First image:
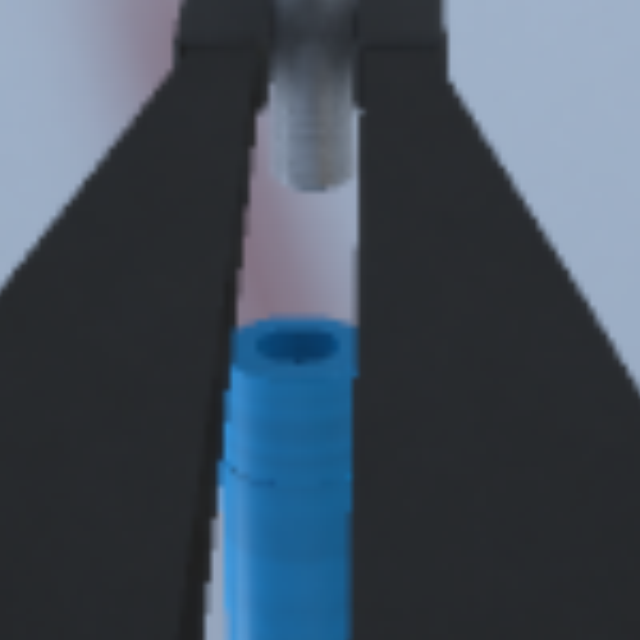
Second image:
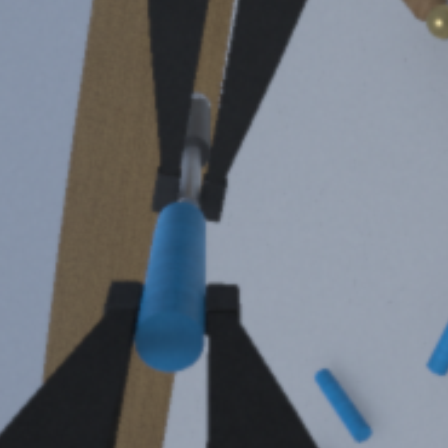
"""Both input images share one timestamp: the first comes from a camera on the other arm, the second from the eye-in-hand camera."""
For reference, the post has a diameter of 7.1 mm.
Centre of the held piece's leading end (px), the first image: x=298, y=345
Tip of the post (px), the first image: x=313, y=179
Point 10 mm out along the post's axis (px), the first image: x=314, y=283
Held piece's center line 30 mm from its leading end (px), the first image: x=302, y=625
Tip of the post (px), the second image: x=188, y=207
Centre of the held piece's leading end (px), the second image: x=181, y=224
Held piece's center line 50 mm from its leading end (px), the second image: x=174, y=295
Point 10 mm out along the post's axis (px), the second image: x=187, y=218
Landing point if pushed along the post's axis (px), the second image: x=183, y=206
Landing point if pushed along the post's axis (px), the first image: x=295, y=179
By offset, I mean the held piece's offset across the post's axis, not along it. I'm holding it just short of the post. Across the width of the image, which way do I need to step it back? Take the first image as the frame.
To the right.
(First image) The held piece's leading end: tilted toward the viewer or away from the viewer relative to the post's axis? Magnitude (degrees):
0°
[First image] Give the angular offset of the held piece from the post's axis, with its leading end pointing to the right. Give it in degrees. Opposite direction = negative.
0
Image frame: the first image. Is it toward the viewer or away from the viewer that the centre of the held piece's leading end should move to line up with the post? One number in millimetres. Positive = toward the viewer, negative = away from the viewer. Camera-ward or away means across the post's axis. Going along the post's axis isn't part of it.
-0.1
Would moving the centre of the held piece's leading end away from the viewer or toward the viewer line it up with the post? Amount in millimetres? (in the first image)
Away, 0.1 mm
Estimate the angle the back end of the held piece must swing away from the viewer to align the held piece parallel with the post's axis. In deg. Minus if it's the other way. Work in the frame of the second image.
0
